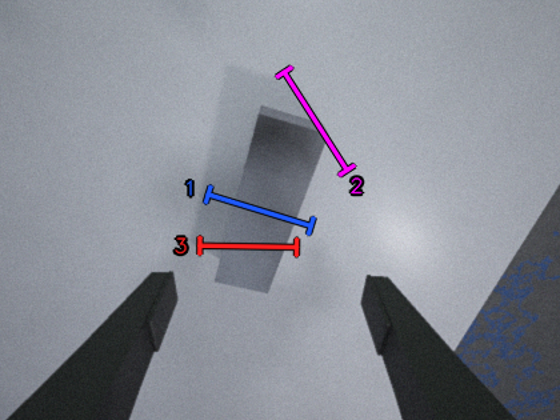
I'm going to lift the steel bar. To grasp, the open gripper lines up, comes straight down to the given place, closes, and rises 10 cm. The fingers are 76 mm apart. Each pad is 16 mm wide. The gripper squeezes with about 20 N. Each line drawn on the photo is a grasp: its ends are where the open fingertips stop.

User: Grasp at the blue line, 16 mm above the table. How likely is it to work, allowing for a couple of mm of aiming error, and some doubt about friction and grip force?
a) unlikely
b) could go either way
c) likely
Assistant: c
